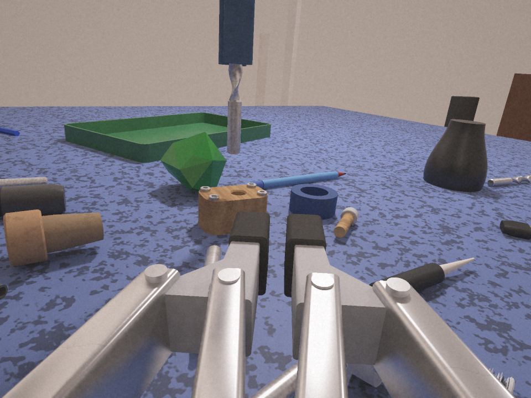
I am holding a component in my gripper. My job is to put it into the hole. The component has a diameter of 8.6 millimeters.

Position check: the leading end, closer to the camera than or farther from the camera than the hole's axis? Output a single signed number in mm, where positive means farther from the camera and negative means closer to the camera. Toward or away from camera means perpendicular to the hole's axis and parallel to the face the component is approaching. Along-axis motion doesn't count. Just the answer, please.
+0.3
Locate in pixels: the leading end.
(233, 153)
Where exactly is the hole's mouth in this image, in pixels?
(238, 192)
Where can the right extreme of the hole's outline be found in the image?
(245, 192)
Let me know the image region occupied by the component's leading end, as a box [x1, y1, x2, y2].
[228, 151, 238, 154]
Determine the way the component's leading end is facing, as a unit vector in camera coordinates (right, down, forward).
[-0.05, 0.94, 0.33]
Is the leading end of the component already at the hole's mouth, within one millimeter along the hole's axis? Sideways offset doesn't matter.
No
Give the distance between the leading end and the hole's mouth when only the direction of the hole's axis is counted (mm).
27.0 mm
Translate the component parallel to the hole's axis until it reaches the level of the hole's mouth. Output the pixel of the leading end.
(231, 192)
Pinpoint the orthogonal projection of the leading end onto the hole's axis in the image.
(240, 153)
